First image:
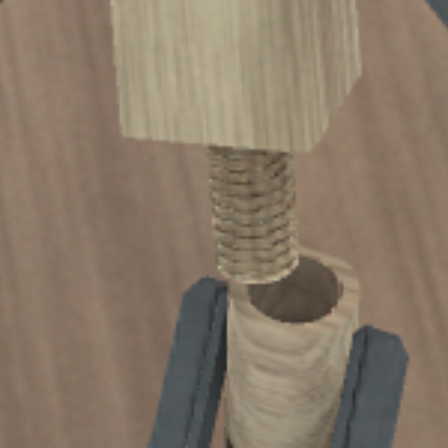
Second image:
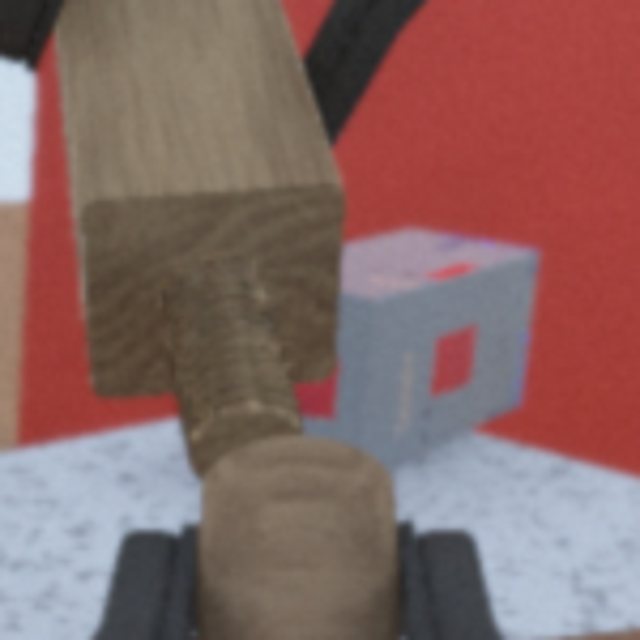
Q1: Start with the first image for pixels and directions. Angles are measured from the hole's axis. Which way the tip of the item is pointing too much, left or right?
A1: It points too much to the right.

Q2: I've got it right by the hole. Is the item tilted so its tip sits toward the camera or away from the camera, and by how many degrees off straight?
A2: Tip toward the camera, 11°

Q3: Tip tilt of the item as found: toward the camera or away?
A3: As found, the tip is tilted 11° toward the camera.

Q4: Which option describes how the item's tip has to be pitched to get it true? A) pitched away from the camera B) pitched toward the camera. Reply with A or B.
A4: A

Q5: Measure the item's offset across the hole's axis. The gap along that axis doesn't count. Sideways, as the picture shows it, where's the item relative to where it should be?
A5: Too far left

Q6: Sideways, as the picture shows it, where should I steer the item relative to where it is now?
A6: Further right
